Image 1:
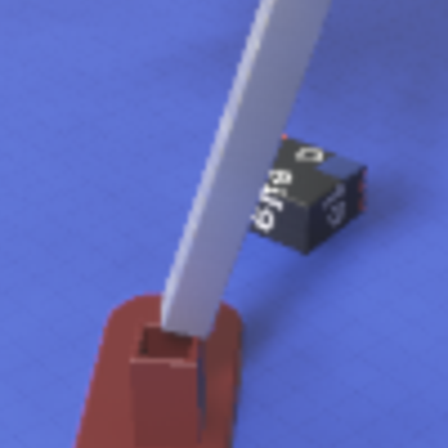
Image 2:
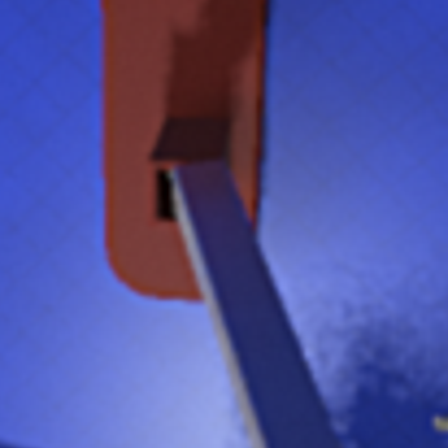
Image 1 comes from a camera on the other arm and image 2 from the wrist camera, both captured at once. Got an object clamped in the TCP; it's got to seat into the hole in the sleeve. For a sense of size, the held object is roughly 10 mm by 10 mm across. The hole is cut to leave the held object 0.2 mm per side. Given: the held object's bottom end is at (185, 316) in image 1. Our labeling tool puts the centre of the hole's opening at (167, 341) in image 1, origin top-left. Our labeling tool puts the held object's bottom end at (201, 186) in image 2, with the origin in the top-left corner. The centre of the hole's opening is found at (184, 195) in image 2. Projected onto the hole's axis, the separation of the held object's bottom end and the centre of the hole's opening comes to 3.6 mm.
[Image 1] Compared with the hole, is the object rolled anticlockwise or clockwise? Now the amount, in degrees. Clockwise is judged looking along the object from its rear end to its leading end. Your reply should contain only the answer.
Anticlockwise, 5°

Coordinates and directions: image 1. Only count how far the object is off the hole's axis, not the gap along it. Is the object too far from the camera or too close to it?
Too far from the camera, by 3 mm.

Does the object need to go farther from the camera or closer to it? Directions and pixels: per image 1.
Closer to the camera, by 3 mm.

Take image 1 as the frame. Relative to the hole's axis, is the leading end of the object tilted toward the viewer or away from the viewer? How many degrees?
Away, 8°

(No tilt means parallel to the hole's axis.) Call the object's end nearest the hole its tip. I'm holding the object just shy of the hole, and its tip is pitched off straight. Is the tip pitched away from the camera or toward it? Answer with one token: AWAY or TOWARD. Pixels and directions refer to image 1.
AWAY

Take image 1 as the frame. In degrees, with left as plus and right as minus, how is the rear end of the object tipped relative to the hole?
-15°

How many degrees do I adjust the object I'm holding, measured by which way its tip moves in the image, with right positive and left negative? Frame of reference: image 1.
15°

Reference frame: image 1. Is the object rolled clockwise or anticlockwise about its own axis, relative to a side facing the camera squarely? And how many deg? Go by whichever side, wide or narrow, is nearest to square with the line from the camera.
Can't tell exactly from this view: somewhere between 5° clockwise and 30° anticlockwise. I'd look again from closer, or from another side.

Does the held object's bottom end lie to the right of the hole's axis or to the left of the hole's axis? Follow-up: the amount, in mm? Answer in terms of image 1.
Right, 4 mm

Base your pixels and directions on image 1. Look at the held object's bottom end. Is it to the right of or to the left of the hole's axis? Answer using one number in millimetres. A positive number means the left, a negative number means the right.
-4

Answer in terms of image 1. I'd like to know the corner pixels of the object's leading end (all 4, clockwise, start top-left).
(162, 295), (209, 304), (208, 338), (160, 329)

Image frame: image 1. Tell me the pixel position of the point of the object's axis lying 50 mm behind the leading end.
(252, 125)

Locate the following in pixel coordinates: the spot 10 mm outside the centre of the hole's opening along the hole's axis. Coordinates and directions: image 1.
(165, 301)

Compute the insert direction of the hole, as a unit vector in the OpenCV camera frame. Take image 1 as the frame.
[0.03, 0.81, 0.59]

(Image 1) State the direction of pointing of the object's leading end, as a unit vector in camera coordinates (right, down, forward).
[-0.24, 0.70, 0.68]

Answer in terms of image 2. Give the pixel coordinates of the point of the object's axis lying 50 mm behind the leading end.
(261, 354)

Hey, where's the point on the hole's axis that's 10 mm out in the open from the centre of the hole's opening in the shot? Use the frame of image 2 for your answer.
(177, 218)

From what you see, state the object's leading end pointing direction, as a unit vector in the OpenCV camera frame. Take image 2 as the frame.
[-0.27, -0.62, 0.73]

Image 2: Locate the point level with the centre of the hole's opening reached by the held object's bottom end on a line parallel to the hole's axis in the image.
(203, 178)

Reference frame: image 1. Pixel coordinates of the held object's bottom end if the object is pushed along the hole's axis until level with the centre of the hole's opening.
(186, 331)

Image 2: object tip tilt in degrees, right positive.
-17

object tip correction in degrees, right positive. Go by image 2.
17
